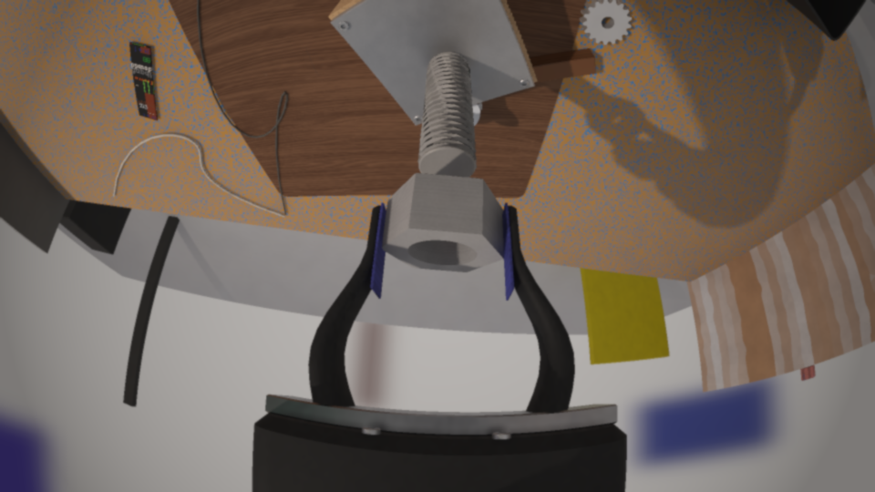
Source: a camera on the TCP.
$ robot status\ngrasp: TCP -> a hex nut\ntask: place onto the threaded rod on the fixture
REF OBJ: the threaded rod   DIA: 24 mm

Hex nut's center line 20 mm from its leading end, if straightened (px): (444, 251)
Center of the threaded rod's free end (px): (447, 167)
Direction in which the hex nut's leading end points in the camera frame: [0.08, -0.92, 0.37]
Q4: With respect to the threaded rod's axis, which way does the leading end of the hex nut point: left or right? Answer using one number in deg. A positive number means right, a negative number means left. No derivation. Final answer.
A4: 2.6
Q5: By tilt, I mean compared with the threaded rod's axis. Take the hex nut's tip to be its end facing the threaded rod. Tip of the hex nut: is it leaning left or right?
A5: Right.
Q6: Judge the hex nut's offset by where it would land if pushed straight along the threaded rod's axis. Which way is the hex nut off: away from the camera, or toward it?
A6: away
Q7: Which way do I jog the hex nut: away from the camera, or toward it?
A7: toward
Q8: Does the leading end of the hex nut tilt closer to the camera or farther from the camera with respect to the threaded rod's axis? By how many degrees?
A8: Closer, 4.2°
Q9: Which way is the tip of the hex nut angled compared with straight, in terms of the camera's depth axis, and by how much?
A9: Toward the camera, 4.2°
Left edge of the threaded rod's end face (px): (420, 167)
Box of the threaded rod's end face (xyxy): [420, 149, 474, 184]
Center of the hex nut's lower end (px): (446, 203)
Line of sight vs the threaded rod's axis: 49.7°
